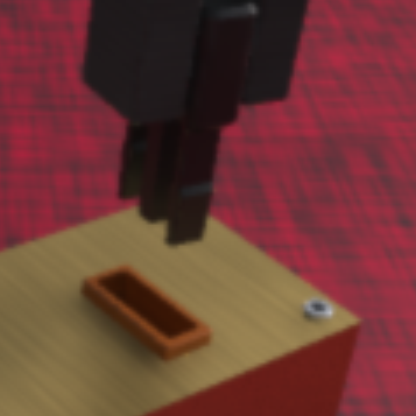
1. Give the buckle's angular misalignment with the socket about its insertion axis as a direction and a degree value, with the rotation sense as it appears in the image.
clockwise 9 deg
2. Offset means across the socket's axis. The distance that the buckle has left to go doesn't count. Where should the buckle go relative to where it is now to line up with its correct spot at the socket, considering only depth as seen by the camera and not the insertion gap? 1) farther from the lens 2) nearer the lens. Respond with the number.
2
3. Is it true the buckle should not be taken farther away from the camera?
Yes
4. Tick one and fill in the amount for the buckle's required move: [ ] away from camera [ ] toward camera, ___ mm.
Toward camera, 9 mm
